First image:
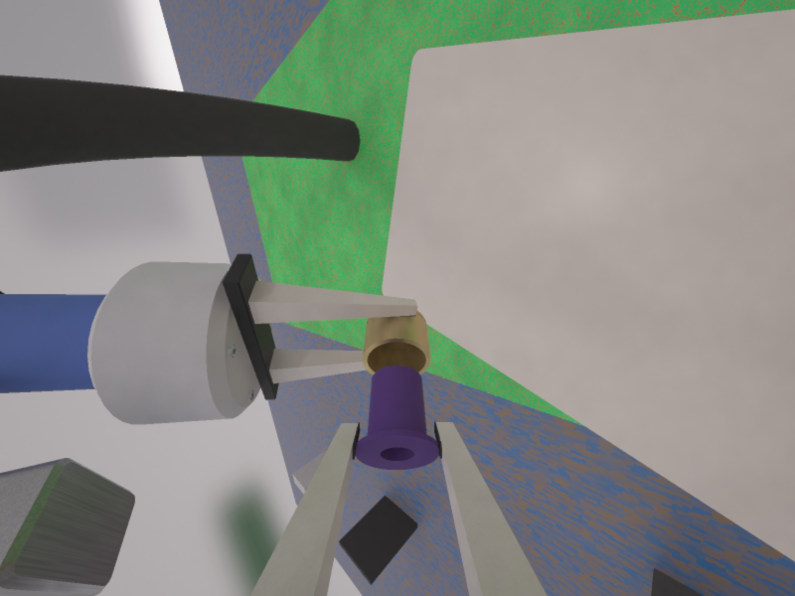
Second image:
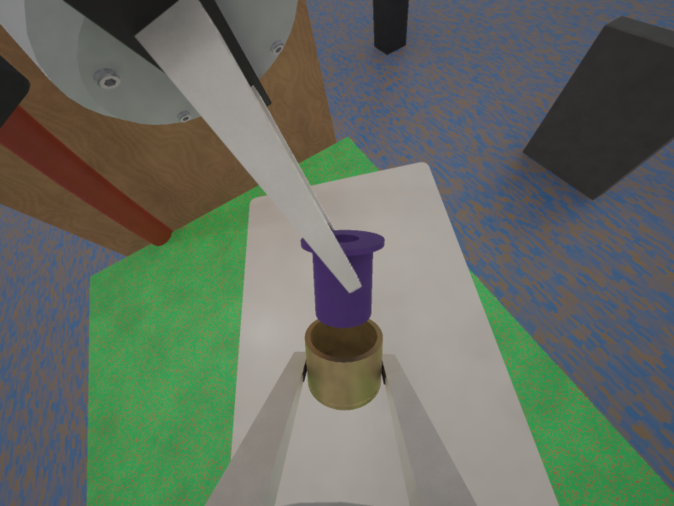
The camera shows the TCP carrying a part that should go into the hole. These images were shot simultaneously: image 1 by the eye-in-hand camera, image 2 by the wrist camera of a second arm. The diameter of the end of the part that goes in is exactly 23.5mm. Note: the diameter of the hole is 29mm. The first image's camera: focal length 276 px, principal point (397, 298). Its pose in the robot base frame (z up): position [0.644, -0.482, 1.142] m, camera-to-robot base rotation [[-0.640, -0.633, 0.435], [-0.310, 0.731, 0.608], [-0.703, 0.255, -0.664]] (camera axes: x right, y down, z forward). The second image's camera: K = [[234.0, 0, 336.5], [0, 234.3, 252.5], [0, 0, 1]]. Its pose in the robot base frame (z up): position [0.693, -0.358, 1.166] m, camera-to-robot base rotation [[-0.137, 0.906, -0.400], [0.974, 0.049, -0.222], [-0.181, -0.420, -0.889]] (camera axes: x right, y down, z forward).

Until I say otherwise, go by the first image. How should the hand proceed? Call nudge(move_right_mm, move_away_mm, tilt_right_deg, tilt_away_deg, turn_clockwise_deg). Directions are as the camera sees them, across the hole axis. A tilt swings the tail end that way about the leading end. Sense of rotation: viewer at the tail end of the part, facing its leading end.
nudge(0.0, 0.0, 0, 0, 0)
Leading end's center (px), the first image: (396, 381)
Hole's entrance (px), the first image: (396, 361)
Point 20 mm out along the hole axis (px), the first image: (396, 398)
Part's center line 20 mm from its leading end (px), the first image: (397, 424)
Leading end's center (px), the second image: (343, 311)
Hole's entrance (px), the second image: (343, 333)
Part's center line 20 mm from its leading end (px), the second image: (342, 266)
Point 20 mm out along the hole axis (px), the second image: (343, 292)
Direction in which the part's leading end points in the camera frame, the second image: [0.02, 0.96, 0.30]
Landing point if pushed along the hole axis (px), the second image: (343, 333)
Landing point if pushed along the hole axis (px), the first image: (396, 361)
